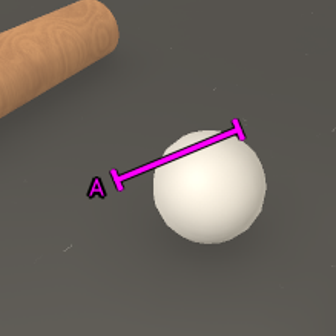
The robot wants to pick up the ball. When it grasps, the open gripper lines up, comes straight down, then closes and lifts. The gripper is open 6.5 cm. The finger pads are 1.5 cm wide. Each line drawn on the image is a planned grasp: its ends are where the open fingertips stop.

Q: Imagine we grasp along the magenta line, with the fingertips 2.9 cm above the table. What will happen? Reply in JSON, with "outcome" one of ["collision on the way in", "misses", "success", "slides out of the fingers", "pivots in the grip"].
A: {"outcome": "slides out of the fingers"}
